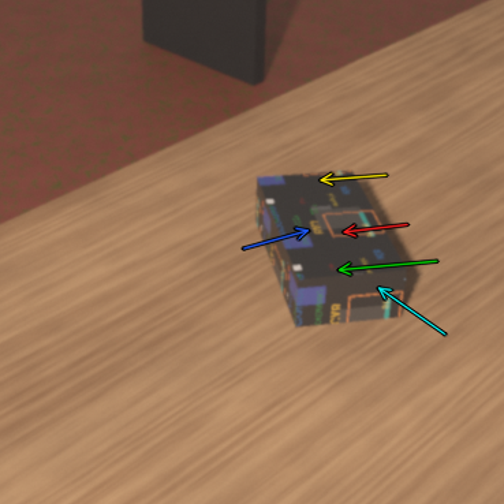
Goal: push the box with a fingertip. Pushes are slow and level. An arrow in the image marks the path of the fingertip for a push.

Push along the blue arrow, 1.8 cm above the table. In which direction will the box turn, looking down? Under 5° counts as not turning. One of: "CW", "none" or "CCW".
CW
